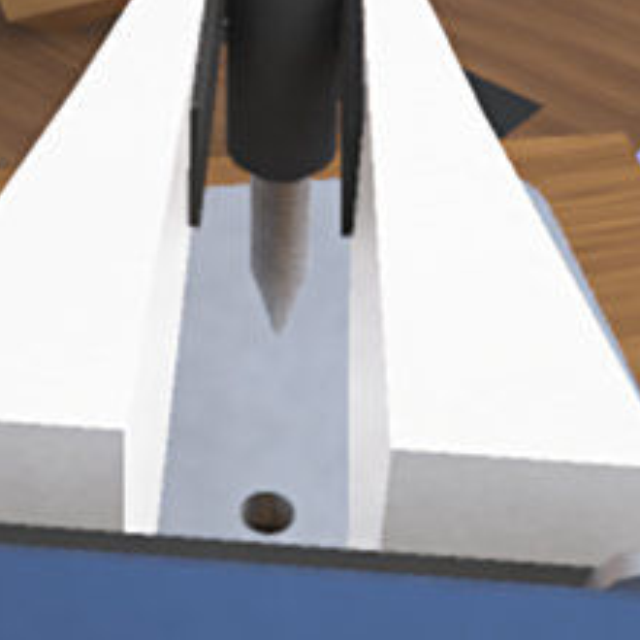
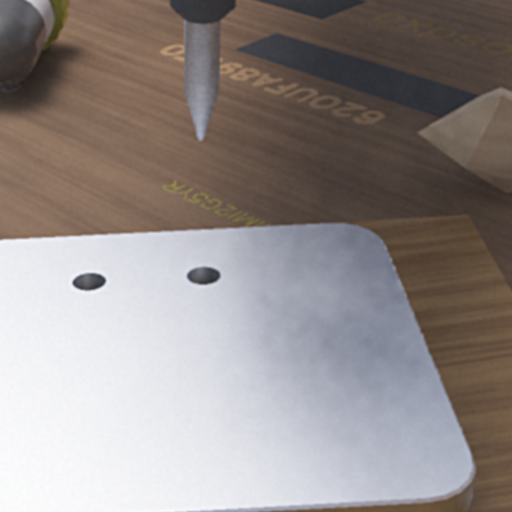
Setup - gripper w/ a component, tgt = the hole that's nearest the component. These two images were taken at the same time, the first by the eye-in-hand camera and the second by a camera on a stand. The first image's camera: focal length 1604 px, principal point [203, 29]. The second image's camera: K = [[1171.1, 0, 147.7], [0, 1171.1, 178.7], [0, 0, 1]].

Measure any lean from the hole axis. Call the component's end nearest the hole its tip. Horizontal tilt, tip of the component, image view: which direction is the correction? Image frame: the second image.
Right
